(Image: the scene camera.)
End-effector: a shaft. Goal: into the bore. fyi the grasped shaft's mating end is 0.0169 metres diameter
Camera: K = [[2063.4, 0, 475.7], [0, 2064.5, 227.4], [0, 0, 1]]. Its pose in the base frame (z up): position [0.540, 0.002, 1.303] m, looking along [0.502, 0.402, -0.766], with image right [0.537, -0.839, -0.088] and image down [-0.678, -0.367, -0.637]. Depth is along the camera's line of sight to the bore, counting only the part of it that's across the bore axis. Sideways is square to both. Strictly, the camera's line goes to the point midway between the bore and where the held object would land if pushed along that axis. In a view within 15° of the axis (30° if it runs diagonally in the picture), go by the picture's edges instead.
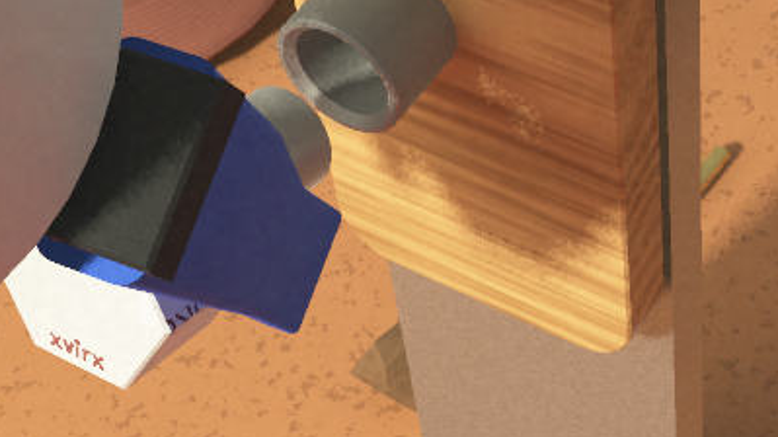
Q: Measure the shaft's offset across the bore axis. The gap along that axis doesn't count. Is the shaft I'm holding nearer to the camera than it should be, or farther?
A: It's farther than it should be.
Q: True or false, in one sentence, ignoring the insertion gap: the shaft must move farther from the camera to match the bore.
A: False, it must not move farther from the camera.
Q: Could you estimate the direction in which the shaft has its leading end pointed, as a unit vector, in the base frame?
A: [0.95, 0.01, -0.30]
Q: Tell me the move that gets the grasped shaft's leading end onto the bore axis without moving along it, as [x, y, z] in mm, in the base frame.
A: [0.0, -0.1, 1.1]
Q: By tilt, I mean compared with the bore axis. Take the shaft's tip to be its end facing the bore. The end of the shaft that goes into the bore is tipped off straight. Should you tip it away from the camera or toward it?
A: toward
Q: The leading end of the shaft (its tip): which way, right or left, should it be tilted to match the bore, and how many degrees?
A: Left, 9°
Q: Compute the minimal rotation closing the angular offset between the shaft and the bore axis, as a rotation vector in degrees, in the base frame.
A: [0, -18, -1]
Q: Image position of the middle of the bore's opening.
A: [336, 78]
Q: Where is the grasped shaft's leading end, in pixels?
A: [293, 132]
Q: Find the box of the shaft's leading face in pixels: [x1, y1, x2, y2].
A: [259, 93, 328, 170]
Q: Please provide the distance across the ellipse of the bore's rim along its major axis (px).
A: 113 px
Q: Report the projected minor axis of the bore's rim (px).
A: 57 px
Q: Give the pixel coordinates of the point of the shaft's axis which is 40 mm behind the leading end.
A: [120, 255]
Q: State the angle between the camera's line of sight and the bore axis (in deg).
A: 59°
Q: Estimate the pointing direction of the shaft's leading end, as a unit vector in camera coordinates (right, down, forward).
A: [0.53, -0.46, 0.72]
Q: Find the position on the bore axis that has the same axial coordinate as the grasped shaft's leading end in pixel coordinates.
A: [292, 127]
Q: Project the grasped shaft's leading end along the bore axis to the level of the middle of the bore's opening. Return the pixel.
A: [336, 83]
